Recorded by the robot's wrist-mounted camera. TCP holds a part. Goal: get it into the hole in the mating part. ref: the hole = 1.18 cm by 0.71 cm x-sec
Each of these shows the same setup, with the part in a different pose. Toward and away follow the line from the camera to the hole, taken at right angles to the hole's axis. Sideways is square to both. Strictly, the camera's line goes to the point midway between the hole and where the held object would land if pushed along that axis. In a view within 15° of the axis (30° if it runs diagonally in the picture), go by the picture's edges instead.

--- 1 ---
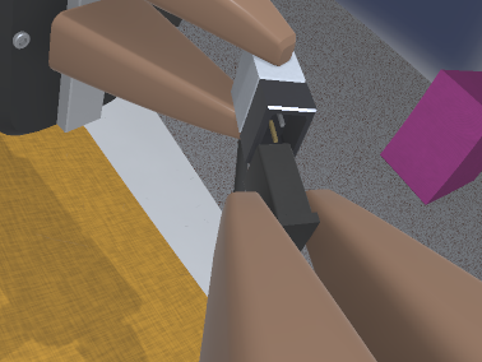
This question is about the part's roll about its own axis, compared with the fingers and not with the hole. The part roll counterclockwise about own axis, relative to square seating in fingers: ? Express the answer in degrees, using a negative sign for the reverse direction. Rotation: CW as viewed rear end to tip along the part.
3
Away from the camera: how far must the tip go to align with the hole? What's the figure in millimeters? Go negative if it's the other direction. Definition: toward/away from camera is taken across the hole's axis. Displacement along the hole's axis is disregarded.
-3.8
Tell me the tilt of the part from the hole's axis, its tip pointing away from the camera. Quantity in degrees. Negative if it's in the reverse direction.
-6
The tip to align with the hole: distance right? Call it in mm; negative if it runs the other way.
3.8
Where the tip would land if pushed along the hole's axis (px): [264, 157]
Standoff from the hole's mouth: 1.4 mm

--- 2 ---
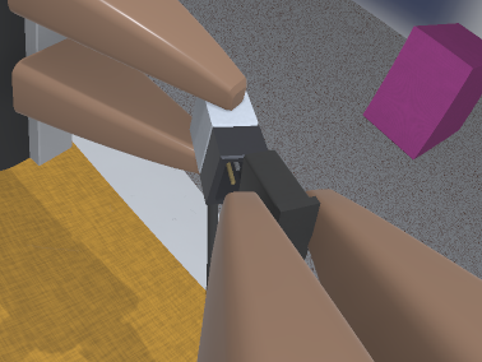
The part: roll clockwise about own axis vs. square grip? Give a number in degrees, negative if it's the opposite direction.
-8
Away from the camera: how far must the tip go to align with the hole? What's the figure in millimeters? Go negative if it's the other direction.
2.0
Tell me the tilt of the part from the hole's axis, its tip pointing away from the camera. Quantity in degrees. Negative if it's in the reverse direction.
10
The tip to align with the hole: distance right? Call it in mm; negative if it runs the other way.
-3.9
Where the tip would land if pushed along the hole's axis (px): [254, 169]
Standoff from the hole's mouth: 1.6 mm

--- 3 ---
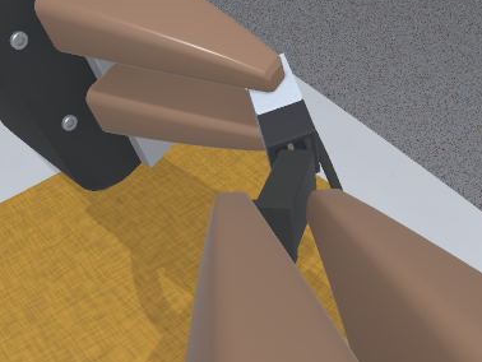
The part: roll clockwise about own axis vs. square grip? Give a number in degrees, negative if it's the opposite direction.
-26
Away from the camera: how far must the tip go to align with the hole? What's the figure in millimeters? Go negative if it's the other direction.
0.1
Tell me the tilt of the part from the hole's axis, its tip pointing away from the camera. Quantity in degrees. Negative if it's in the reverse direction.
25
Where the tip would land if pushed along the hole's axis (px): [295, 160]
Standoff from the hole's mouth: 3.3 mm

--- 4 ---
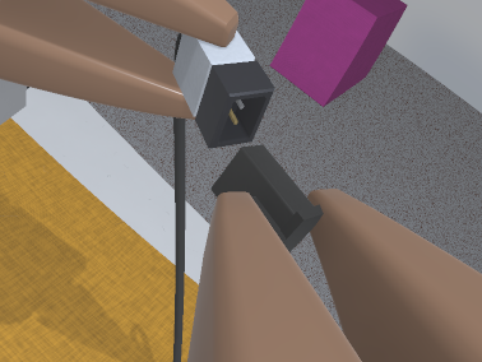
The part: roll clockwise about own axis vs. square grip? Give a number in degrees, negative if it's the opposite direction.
19
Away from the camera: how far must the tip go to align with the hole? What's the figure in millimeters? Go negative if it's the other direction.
-3.3
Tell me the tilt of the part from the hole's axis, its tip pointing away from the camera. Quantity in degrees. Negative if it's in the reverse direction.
-6
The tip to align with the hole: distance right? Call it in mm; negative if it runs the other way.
4.8
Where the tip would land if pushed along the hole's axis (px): [224, 141]
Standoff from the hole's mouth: 6.4 mm

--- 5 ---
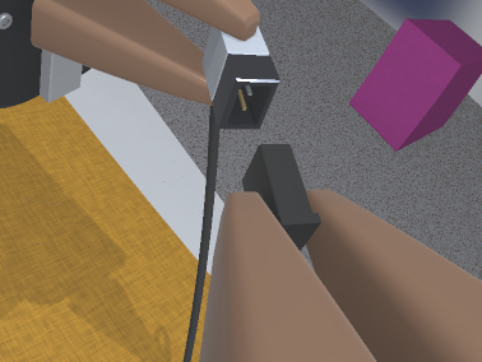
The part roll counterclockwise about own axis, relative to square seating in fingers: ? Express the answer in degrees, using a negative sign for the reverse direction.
0
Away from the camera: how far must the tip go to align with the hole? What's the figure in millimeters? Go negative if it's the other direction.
0.0
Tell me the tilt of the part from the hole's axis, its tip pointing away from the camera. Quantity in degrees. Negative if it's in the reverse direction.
0
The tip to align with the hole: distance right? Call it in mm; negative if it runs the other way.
0.0
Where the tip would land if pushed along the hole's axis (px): [248, 106]
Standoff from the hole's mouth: 15.5 mm

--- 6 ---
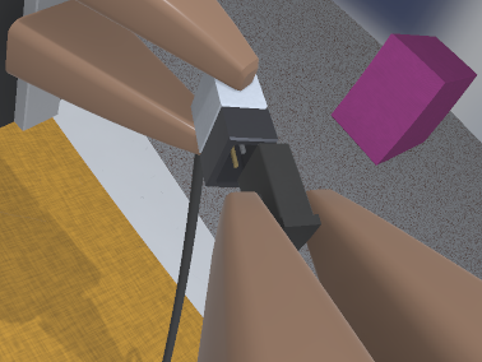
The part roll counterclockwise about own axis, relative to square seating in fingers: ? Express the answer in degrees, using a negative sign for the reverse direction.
-3
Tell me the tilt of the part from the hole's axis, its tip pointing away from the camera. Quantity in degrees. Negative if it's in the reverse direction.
-3
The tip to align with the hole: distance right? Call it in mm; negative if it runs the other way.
-4.1
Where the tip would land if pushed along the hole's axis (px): [262, 159]
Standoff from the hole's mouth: 0.5 mm

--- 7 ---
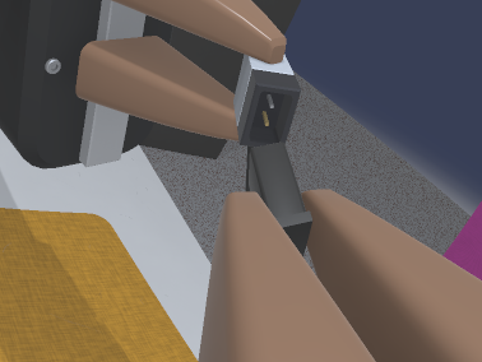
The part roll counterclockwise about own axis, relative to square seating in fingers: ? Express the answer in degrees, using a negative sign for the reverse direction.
17
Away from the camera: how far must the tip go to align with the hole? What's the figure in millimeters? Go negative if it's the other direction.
-2.5
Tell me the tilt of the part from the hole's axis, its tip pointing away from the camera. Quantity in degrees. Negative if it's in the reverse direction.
-22
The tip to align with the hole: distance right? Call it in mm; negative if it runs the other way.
3.0
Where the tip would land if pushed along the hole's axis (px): [259, 132]
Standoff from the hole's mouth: 12.5 mm

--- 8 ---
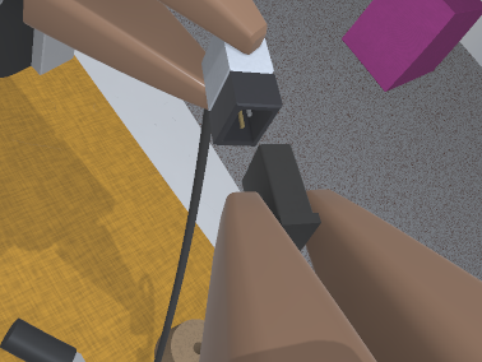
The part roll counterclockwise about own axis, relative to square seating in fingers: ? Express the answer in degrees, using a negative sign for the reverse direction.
0
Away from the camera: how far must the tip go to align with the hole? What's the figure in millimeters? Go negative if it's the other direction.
0.7
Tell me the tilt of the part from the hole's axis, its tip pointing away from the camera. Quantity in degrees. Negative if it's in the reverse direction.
8
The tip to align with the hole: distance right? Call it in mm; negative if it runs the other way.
-2.3
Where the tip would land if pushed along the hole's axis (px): [257, 123]
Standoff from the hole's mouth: 9.3 mm
